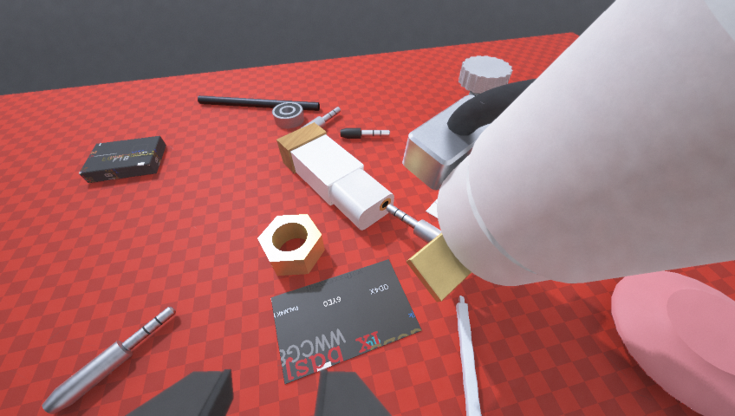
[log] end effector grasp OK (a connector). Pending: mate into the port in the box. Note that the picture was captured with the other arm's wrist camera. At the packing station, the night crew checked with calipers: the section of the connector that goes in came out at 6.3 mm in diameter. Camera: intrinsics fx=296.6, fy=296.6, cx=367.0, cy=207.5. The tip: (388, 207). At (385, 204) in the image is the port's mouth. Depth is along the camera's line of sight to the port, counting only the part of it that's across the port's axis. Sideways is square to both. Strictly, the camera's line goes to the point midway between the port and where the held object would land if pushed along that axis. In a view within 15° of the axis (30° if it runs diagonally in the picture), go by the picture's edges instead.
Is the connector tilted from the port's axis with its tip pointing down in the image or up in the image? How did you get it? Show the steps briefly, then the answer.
Tip at (388, 207)
30 mm back along its center line: (418, 227)
If it were straight, that would be at (417, 231)
The difference has a component of 4.6 px up in the image
At about 1.42 px/mm, that's 4.6 / 1.42 = 3.2 mm
Its rear end leans asin(3.2 / 30) = 6° that way, so its tip points down in the image
So: Down
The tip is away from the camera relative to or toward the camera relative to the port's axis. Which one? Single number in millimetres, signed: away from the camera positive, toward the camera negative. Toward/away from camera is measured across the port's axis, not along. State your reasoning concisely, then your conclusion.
Tip at (388, 207), port at (385, 204)
Gap along the axis ≈ 5.5 mm
Pushed straight in, it lands at (383, 202)
Its miss has a component of 2.4 px toward the camera
Scale that way ≈ 0.6 px/mm
Offset = 2.4 / 0.6 = 4.0 mm
So: -4.0
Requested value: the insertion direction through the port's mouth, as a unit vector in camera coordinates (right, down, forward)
[-0.65, -0.58, 0.49]
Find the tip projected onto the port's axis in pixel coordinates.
(390, 208)
